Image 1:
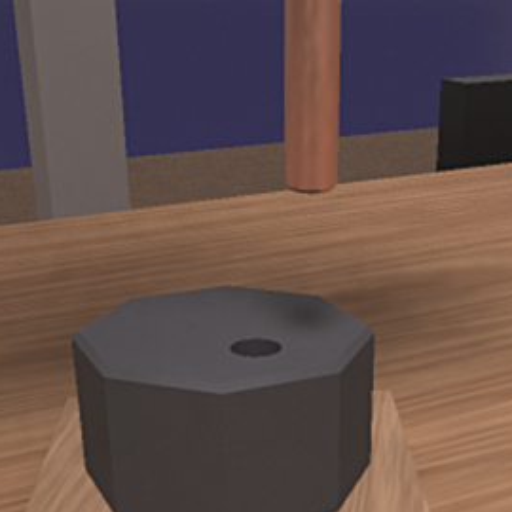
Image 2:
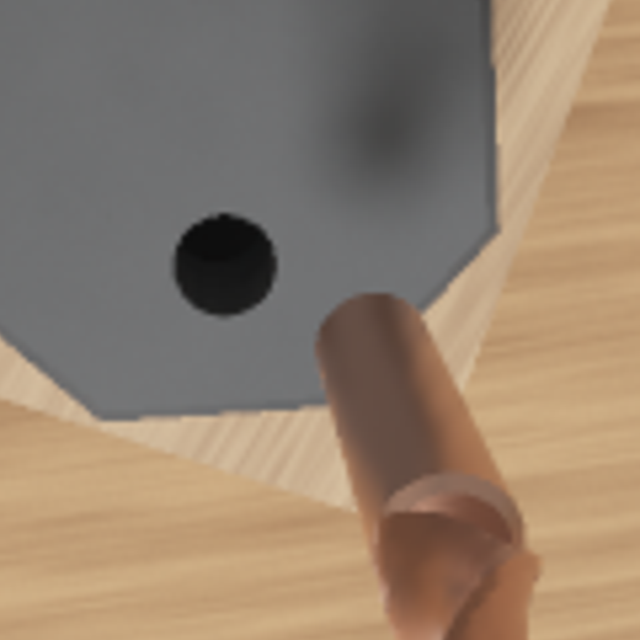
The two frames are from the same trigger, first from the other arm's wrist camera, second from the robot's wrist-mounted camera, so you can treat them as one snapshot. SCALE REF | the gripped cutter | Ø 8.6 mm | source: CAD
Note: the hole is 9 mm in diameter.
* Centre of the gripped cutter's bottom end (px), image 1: [311, 188]
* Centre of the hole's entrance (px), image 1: [255, 347]
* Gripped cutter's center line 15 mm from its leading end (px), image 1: [311, 93]
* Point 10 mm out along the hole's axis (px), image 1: [254, 291]
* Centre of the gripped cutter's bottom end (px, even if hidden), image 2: [372, 346]
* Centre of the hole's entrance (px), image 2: [224, 265]
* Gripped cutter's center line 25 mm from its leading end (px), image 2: [412, 452]
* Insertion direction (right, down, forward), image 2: [-0.08, -0.21, 0.97]
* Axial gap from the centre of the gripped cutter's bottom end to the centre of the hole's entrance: 27 mm
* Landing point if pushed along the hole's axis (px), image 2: [340, 272]
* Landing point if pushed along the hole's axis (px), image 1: [310, 341]
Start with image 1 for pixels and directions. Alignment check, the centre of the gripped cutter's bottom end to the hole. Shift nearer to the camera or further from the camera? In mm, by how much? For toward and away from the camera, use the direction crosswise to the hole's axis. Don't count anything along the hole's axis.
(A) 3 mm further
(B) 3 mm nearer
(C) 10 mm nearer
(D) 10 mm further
B
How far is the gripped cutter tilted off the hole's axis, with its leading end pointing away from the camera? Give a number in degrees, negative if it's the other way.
+1.3
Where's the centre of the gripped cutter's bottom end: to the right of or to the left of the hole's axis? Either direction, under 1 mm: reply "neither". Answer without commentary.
Right
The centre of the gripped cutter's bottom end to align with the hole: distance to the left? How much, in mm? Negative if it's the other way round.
+10
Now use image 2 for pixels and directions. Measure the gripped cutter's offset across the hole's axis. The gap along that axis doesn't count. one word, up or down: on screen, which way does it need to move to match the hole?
up
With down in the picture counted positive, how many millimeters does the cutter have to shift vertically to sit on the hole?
-1 mm
